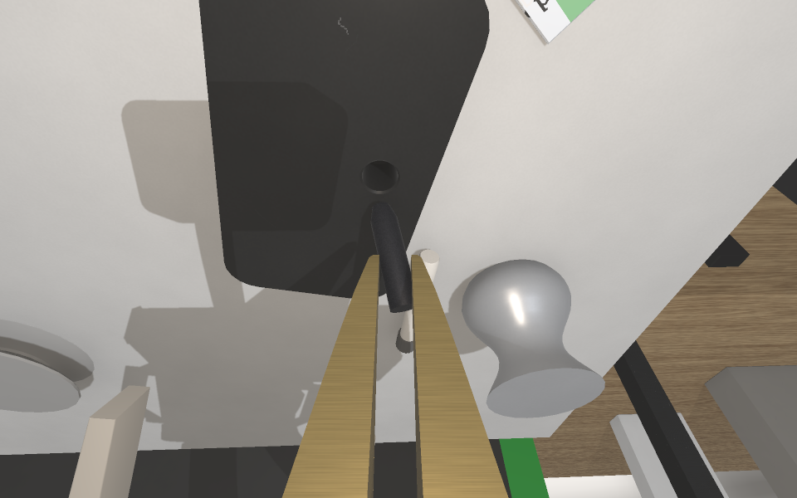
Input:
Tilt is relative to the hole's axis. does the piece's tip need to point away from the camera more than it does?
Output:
yes

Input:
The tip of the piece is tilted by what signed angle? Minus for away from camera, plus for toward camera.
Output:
+23°

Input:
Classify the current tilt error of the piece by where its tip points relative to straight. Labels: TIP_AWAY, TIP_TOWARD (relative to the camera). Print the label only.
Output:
TIP_TOWARD

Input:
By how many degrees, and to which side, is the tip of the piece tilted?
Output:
11° to the left

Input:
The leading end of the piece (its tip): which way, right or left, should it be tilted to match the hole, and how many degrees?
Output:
Right, 11°

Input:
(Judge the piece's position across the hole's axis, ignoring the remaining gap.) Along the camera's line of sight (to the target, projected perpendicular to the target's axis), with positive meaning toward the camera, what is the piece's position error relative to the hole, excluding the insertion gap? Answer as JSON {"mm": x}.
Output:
{"mm": -9}
